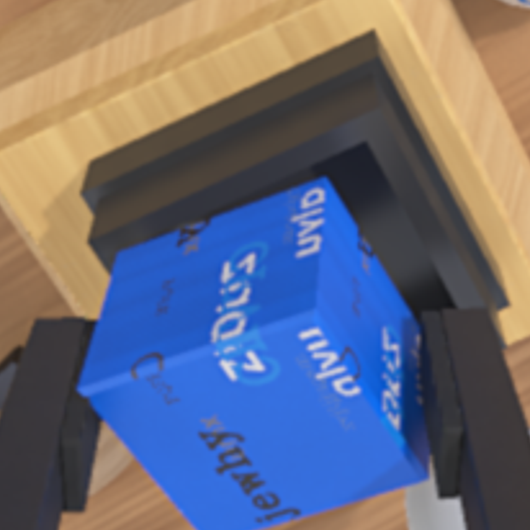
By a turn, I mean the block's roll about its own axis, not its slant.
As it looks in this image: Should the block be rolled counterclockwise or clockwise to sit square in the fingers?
Clockwise
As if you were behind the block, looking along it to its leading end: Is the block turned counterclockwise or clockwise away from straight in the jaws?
Counterclockwise
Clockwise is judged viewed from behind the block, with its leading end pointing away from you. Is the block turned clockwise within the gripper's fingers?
No
